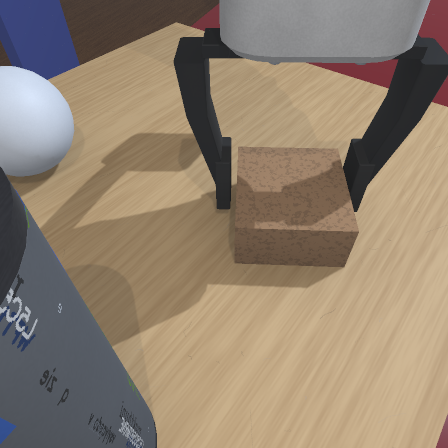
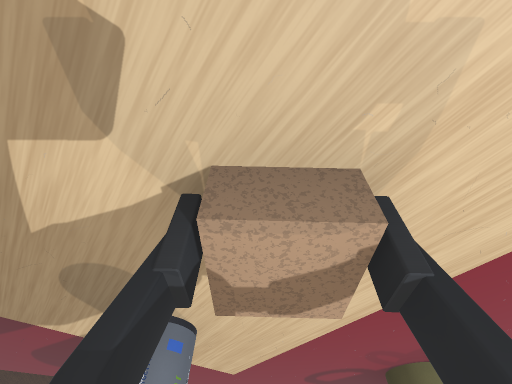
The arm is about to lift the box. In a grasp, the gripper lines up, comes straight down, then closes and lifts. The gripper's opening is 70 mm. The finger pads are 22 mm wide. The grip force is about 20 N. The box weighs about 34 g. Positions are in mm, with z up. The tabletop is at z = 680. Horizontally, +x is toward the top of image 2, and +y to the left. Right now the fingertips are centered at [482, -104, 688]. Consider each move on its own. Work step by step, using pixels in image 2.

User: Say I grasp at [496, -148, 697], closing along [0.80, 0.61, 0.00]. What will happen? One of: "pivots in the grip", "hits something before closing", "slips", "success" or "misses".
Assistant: Open fingertips: [364, 140] and [425, 252]
Their height above the table: 17 mm
Way in: clear.
The fingers overlap it by 15 mm from their tips.
They meet a corner or a slope.
That's too steep for friction to hold.
Answer: slips

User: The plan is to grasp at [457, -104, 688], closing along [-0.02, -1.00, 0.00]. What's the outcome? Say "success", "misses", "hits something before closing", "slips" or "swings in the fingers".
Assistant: Open fingertips: [211, 248] and [348, 252]
Their height above the table: 8 mm
Way in: clear.
The fingers overlap it by 23 mm from their tips.
Width at the pads: 62 mm
Once gripped, the pads press on it head-on.
Weight: about 34 g
Center of mass: [281, 248], 11 mm horizontally from the middle of where it's gripped
The pads can hold that.
Answer: success
